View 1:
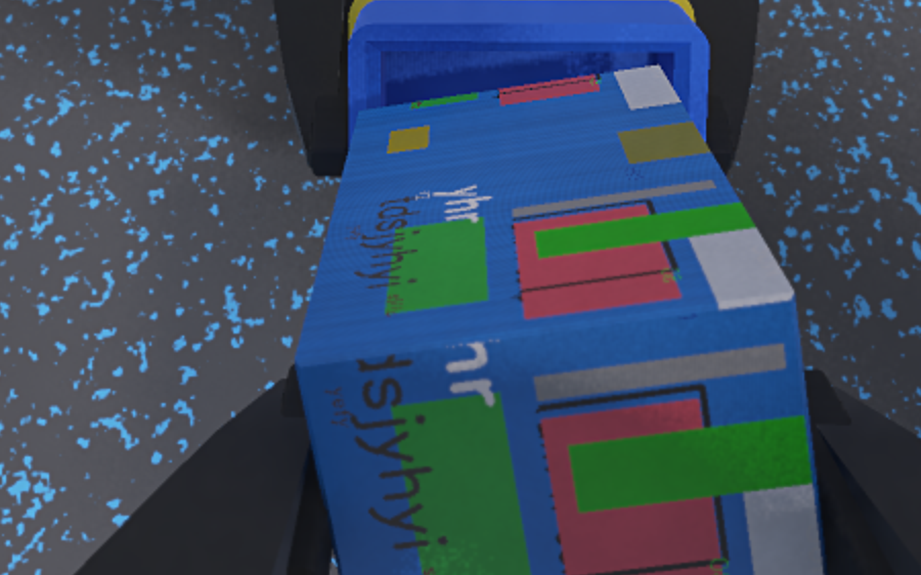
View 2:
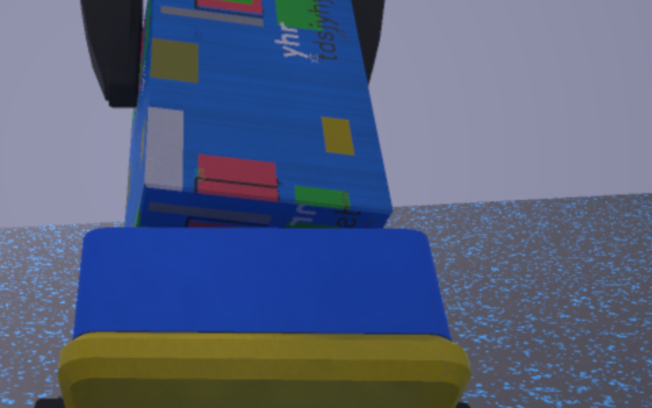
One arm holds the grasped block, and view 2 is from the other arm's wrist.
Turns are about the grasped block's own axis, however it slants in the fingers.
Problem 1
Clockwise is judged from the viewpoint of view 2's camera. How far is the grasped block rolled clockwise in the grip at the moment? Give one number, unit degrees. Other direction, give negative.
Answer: 9
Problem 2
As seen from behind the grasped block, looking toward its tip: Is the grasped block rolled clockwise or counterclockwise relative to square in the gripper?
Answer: Counterclockwise
